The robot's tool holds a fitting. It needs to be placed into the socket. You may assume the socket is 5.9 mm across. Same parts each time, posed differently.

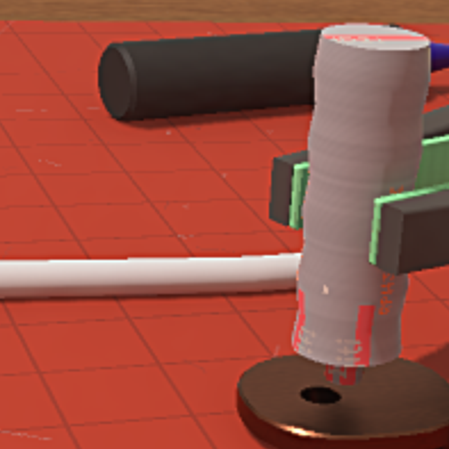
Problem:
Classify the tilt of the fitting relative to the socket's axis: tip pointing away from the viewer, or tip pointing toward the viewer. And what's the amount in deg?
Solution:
0°
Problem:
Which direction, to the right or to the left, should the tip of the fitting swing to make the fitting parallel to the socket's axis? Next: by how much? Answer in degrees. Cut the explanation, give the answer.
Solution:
0°
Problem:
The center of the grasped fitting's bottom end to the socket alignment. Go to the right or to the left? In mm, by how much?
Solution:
Left, 3.1 mm
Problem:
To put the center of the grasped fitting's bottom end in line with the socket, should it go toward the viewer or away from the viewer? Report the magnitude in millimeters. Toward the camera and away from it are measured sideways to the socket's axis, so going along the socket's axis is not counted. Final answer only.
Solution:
Toward, 0.6 mm

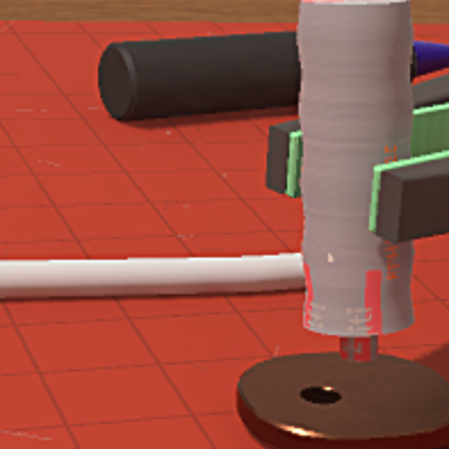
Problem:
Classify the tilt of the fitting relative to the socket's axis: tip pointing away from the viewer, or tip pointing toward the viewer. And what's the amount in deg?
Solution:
Toward, 7°
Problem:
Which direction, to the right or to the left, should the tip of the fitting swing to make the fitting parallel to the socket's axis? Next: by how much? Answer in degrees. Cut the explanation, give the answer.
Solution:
Left, 6°
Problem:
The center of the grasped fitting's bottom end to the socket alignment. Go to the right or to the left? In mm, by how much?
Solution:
Left, 5.0 mm
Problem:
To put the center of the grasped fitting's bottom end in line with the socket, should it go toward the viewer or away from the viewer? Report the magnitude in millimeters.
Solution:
Away, 1.8 mm

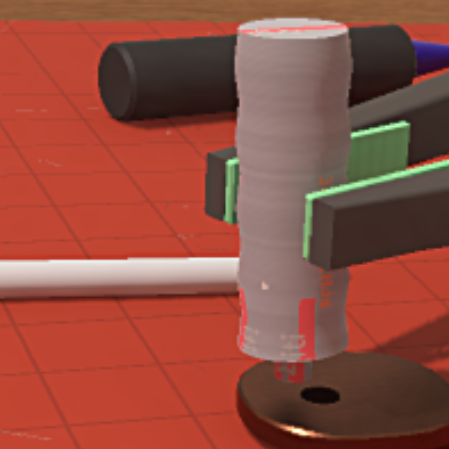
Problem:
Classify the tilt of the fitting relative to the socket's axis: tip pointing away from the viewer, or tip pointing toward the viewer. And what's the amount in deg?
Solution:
Toward, 2°
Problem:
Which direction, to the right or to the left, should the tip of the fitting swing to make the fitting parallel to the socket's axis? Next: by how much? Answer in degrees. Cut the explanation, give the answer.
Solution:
Left, 4°
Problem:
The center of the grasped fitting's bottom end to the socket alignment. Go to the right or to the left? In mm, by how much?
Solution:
Right, 4.1 mm
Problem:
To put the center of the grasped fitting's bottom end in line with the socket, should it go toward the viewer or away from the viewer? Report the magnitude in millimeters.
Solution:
Away, 0.4 mm

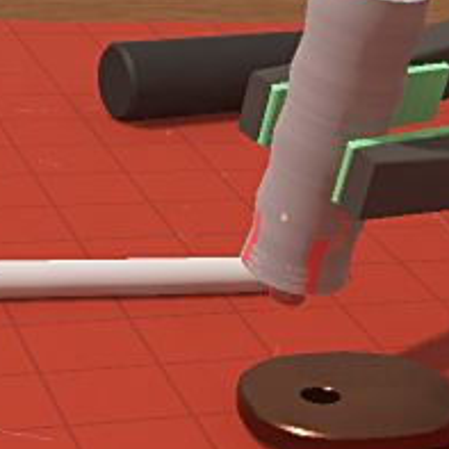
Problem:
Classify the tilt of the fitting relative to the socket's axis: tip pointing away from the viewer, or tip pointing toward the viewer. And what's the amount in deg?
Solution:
Away, 9°
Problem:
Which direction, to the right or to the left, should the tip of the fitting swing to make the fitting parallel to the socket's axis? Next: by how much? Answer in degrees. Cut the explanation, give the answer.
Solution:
Right, 10°
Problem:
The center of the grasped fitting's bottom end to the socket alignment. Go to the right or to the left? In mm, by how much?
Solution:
Right, 6.2 mm
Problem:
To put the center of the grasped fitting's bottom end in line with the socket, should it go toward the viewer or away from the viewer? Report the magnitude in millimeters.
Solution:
Toward, 6.6 mm

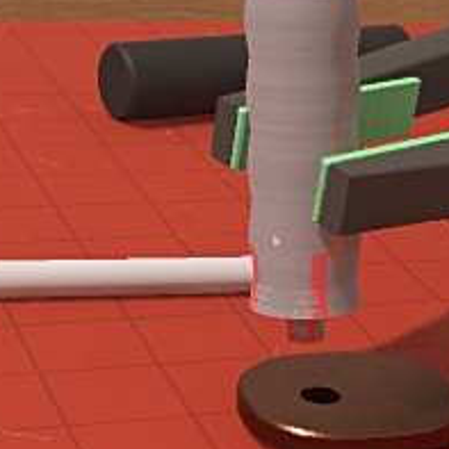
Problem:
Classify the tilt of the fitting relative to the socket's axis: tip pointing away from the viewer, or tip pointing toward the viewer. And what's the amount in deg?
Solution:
Toward, 6°
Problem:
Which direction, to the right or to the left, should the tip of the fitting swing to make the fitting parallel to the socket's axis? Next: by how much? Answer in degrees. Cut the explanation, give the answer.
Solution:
Left, 5°
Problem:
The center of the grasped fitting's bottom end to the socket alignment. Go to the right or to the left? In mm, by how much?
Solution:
Right, 2.8 mm

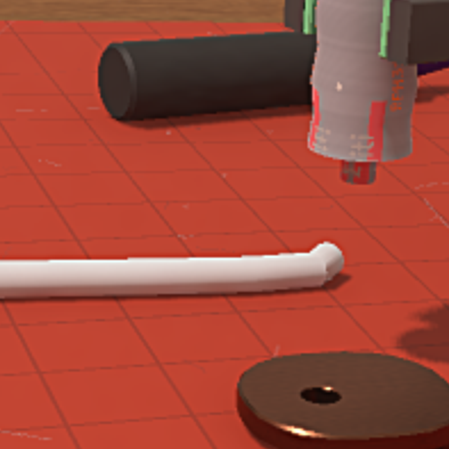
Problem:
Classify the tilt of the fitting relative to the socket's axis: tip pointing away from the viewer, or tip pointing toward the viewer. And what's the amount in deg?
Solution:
0°
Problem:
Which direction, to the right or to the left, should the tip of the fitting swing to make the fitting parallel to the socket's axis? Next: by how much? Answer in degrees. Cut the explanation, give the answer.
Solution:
Left, 1°
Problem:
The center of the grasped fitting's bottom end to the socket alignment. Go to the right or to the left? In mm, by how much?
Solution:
Left, 2.6 mm
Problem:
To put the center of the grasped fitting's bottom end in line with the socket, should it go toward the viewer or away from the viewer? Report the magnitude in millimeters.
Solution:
Toward, 24.5 mm

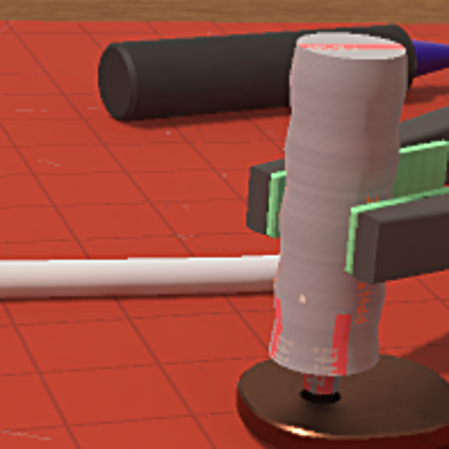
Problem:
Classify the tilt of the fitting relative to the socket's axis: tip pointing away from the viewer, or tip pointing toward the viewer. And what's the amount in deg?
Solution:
0°
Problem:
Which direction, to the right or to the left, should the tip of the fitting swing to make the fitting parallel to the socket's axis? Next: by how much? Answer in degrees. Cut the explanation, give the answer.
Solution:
0°
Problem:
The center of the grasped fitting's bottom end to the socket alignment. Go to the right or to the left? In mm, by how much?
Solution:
0.0 mm
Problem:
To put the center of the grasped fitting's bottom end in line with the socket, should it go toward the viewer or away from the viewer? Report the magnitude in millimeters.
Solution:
0.0 mm

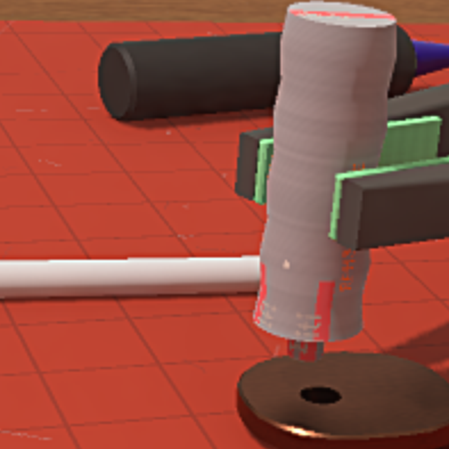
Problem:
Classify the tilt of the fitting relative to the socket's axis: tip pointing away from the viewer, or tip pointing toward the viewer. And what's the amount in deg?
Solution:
0°
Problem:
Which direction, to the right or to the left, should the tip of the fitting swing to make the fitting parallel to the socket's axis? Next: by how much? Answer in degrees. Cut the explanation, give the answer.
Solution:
Right, 1°
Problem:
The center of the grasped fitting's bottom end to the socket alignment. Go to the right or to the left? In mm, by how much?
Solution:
Right, 2.8 mm
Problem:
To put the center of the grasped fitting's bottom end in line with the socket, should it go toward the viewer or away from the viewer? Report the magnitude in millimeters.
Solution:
Toward, 3.6 mm
